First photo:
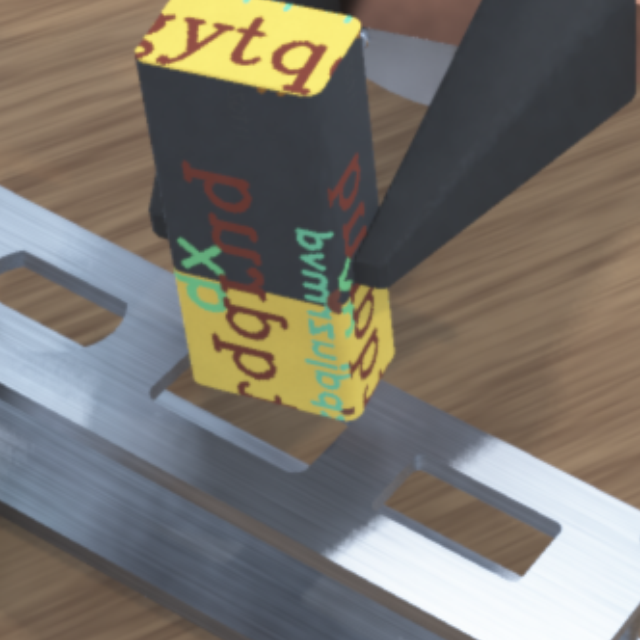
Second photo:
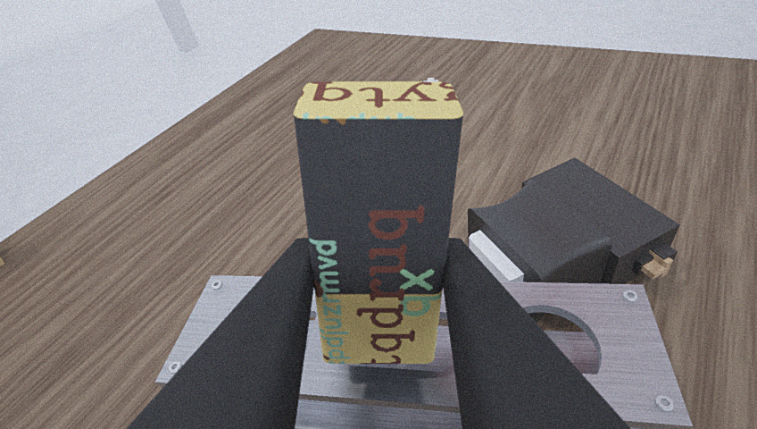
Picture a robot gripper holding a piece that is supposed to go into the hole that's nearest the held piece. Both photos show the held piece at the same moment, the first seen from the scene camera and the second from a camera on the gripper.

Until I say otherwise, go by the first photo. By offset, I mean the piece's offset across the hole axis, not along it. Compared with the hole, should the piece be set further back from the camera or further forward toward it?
Further forward
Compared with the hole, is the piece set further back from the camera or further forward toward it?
Further back
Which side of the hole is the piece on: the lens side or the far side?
the far side
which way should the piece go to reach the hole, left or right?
left
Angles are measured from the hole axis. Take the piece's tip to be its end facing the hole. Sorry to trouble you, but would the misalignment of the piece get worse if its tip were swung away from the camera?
Yes
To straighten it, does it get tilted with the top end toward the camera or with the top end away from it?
Top away
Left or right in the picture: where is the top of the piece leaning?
Left
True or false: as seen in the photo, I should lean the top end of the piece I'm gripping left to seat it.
False
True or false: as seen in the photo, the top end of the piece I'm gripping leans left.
True
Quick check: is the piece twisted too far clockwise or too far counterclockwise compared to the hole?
counterclockwise
